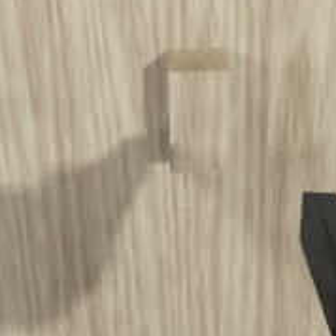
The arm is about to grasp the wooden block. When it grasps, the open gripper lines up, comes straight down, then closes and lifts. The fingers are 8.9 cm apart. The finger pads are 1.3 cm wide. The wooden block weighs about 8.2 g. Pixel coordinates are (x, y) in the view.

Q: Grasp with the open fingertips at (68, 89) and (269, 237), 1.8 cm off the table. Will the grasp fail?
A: Yes.
